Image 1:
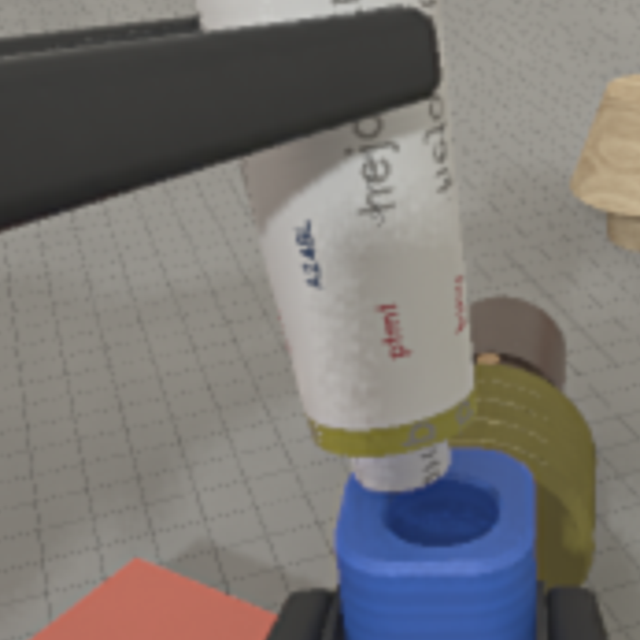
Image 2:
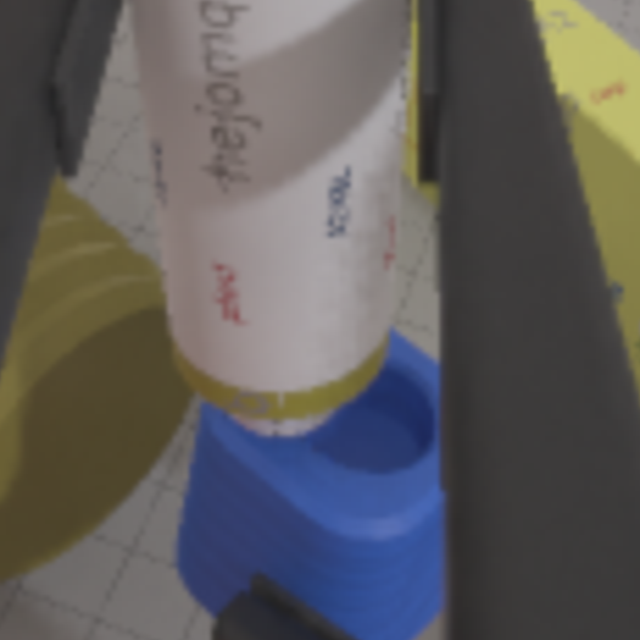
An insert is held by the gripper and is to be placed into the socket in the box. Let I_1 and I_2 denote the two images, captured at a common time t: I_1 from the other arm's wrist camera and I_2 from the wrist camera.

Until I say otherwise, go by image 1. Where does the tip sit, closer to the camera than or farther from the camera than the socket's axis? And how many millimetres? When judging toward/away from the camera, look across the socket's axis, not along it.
7.1 mm farther
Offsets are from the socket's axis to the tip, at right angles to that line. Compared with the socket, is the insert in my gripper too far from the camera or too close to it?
It's too far from the camera.
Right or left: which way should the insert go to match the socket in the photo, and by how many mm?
Right, 4.3 mm
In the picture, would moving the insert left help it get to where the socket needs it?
No
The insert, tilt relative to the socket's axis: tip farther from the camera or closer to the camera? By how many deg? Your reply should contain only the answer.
8 degrees closer
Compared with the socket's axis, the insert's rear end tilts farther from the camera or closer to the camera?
farther
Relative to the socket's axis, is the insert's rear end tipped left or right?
left
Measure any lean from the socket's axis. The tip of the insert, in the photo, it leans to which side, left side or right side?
right
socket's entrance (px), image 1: (442, 508)
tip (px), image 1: (403, 469)
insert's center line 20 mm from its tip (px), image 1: (375, 315)
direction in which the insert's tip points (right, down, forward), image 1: [0.12, 0.91, 0.41]
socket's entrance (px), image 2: (367, 409)
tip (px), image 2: (282, 388)
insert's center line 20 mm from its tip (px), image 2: (278, 224)
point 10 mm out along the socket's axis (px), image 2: (385, 331)
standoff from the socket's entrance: 1.1 mm
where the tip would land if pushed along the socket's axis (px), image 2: (280, 397)
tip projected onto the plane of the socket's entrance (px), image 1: (403, 477)
